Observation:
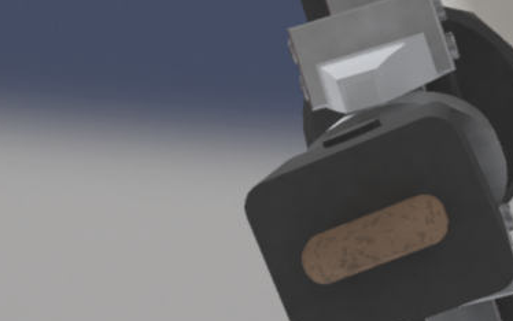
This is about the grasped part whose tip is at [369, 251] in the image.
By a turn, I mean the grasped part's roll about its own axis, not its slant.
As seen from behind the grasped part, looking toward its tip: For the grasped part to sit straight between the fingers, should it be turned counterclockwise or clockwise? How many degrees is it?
Counterclockwise, 6 degrees
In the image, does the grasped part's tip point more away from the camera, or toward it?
Toward
